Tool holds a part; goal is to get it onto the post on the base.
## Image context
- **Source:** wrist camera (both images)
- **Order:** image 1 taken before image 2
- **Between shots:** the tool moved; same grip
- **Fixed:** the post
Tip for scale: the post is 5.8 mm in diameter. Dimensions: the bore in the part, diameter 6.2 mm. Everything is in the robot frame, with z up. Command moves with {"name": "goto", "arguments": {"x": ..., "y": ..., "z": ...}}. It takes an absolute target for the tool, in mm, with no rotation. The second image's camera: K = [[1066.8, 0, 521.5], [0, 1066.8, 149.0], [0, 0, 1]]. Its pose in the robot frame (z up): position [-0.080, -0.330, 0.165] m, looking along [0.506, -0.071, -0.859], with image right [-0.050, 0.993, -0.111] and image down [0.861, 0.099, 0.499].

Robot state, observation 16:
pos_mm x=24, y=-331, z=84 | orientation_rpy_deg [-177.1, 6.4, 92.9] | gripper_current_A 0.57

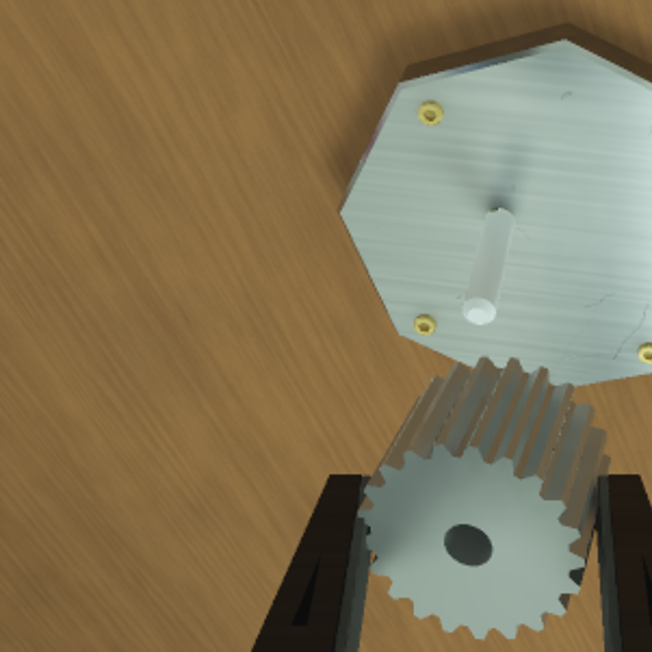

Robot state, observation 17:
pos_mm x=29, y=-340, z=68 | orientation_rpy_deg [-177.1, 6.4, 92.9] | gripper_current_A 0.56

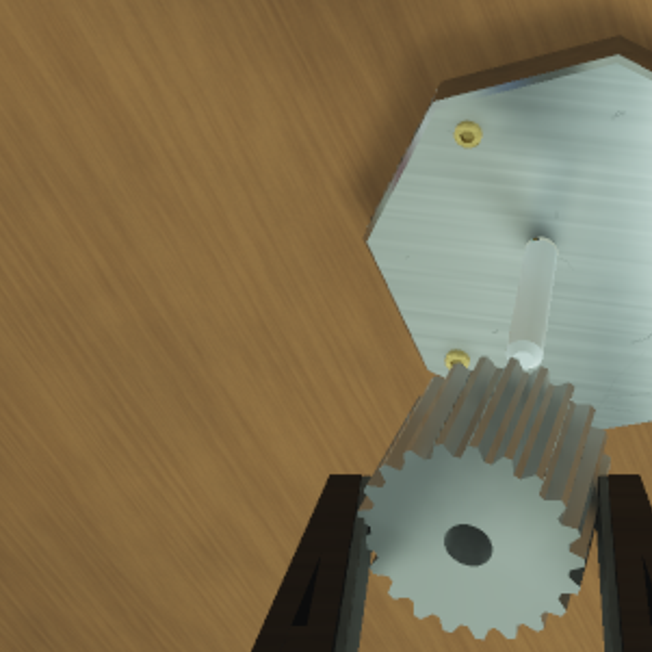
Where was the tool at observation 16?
x=24, y=-331, z=84
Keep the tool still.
{"name": "goto", "arguments": {"x": 29, "y": -340, "z": 68}}
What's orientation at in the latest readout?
[-177.1, 6.4, 92.9]
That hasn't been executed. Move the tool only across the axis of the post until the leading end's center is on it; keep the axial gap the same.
{"name": "goto", "arguments": {"x": 30, "y": -340, "z": 68}}
